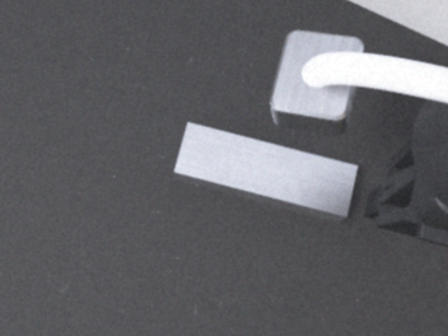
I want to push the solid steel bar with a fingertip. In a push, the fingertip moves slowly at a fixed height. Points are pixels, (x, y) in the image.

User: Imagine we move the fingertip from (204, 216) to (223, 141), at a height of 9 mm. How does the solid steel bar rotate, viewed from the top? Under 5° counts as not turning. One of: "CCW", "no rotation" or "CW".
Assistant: CW
